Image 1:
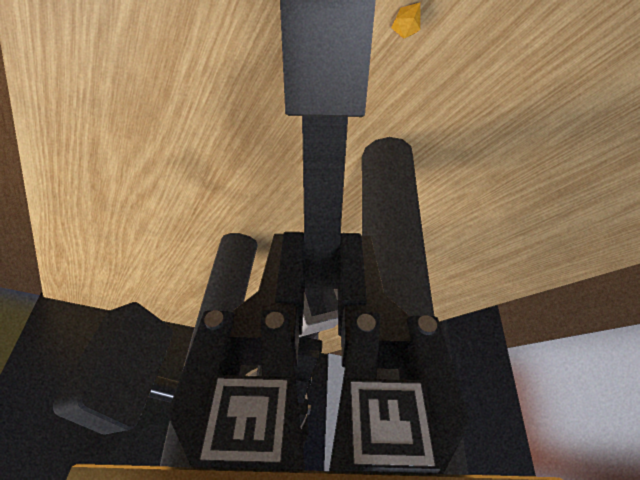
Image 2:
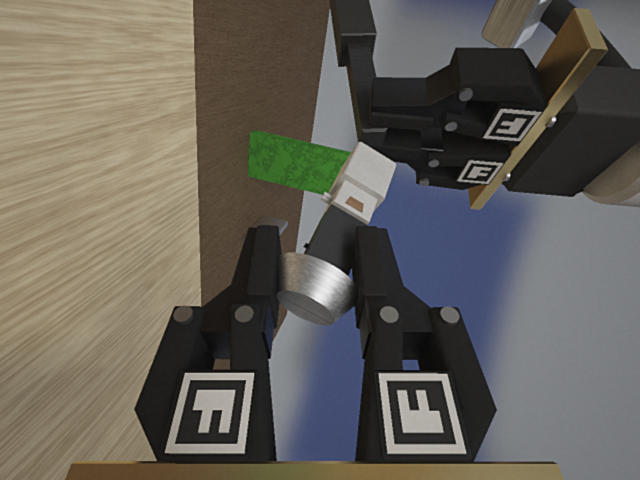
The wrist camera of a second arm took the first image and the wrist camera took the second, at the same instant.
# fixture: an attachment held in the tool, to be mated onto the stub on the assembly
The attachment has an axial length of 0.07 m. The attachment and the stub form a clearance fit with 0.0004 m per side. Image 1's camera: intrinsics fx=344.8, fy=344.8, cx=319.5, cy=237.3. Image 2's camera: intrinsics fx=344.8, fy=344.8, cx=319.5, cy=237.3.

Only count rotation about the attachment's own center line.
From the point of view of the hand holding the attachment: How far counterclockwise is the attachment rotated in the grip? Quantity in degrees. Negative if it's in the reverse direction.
-23
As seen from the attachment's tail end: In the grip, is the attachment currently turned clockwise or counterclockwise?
clockwise
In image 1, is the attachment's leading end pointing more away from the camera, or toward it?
toward
